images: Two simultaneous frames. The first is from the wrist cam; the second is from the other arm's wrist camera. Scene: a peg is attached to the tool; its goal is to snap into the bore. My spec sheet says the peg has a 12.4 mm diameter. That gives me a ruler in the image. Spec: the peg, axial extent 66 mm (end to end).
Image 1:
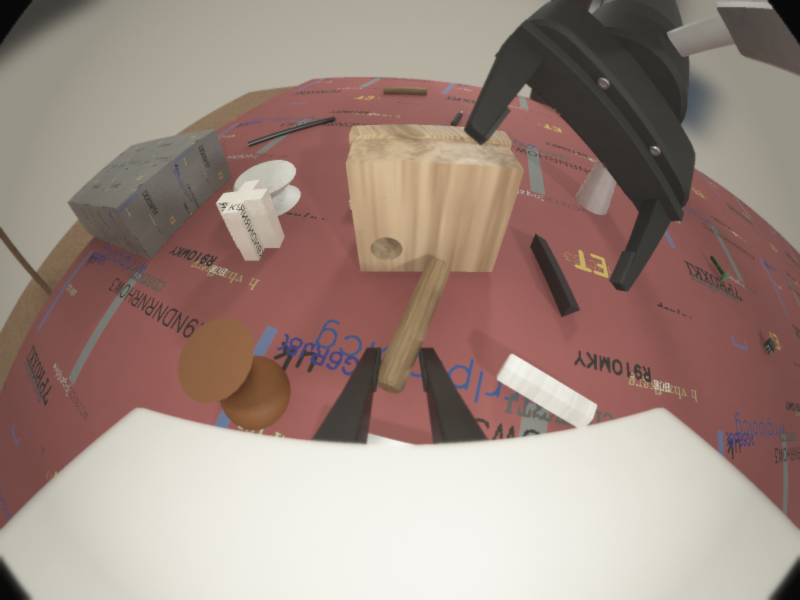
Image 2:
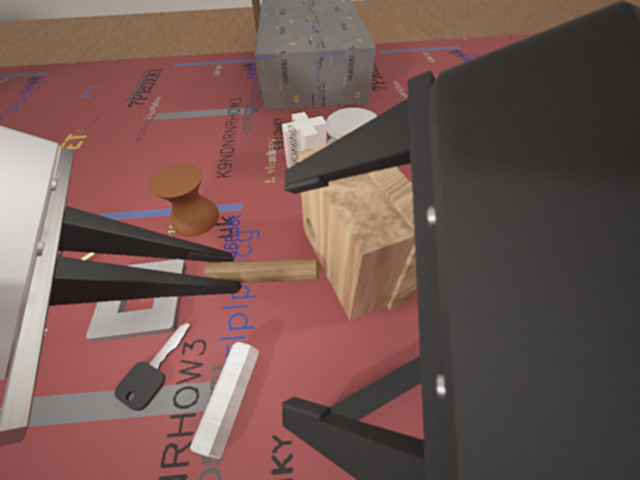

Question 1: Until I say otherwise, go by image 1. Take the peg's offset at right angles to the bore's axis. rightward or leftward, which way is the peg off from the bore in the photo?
rightward
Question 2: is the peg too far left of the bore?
no
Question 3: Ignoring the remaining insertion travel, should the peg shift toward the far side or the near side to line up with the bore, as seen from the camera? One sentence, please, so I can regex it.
It should shift toward the near side.
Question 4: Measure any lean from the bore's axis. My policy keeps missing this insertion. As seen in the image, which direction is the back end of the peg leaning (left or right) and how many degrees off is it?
Left, 21 degrees
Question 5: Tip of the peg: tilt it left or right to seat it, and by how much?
Left by 21°
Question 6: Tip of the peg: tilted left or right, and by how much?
Right by 21°
